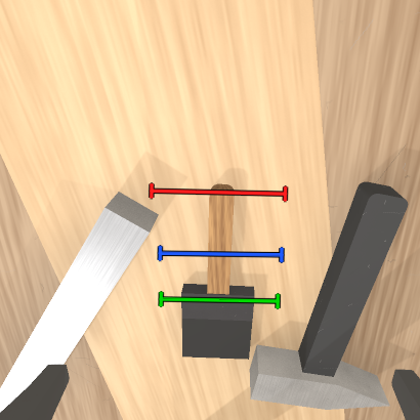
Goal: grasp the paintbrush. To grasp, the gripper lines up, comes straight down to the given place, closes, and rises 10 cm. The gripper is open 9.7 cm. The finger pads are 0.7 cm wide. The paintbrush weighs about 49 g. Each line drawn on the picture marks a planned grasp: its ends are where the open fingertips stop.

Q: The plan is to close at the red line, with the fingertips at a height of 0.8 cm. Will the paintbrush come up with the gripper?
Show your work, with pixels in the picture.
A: Open fingertips: (151, 190) and (285, 193)
Way in: clear.
The fingers overlap it by 0.4 cm from their tips.
Width at the pads: 1.7 cm
Once gripped, the pads press on it head-on.
Weight: about 49 g
Center of mass: (218, 297), 9.6 cm horizontally from the middle of where it's gripped
The pads can hold that.
Answer: Yes.
